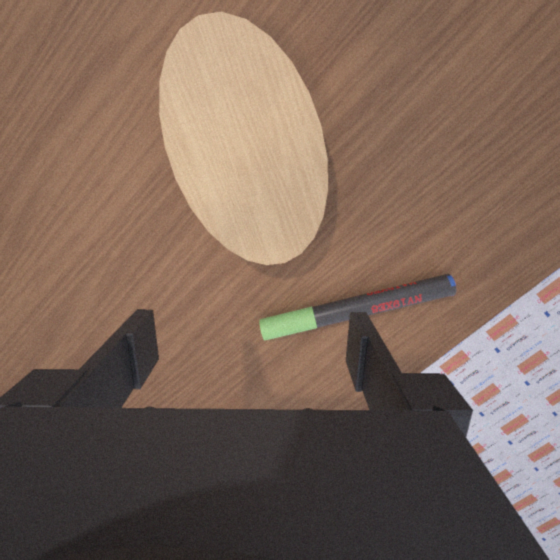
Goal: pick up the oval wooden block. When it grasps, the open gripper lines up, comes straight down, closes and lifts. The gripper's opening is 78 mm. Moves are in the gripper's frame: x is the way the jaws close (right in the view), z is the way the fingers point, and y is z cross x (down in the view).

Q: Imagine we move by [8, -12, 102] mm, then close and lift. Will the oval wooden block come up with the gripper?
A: No
